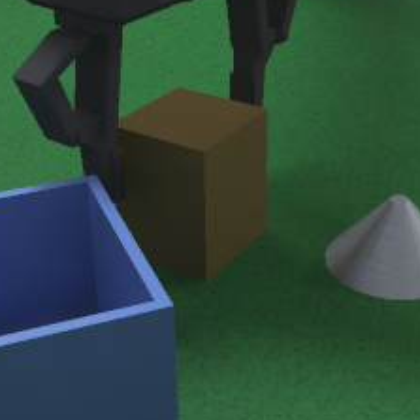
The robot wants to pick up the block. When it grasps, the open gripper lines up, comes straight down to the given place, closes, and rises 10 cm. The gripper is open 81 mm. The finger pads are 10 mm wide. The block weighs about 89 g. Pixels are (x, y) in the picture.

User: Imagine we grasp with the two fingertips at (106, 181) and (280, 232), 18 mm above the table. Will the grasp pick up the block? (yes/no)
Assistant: yes
